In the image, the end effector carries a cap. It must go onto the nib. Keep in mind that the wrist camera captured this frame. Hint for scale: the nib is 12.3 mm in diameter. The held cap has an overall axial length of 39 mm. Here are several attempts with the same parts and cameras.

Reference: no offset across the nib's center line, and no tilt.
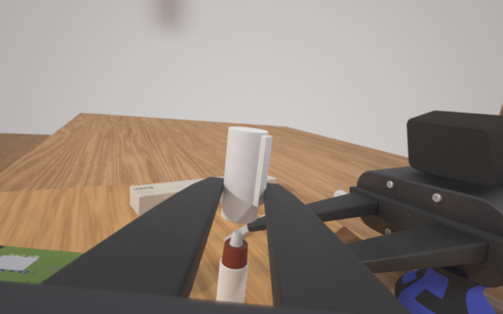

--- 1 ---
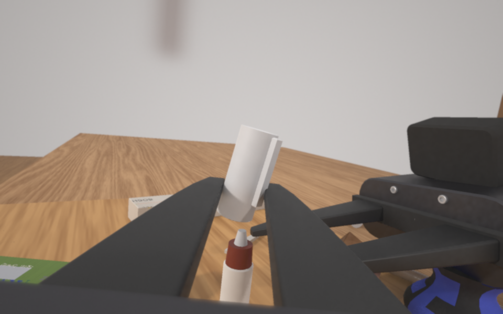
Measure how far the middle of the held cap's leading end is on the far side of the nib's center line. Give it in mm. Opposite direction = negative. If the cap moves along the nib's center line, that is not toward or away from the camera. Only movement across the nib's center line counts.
1.6
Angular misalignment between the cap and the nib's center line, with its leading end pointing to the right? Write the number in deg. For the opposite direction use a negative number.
-11
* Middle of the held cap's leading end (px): (234, 214)

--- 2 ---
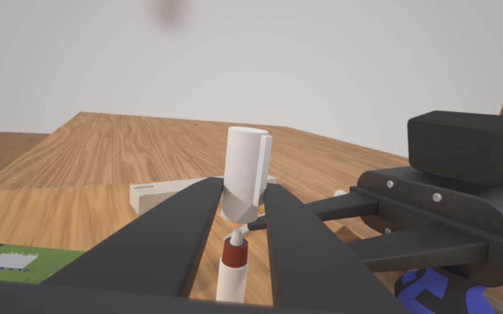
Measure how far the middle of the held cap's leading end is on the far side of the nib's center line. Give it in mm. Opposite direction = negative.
0.0
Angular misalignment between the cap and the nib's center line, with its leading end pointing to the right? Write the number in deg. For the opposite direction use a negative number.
0
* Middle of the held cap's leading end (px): (239, 215)

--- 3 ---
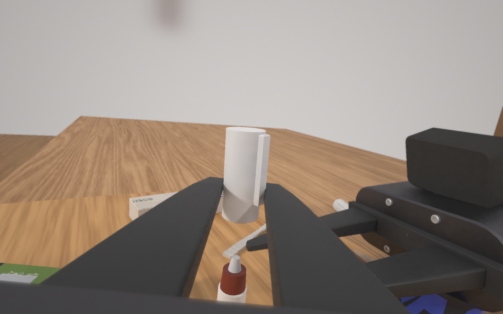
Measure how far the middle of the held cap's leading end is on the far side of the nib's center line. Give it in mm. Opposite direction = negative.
2.6
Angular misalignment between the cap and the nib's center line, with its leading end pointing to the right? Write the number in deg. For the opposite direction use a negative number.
2
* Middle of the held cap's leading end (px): (240, 215)
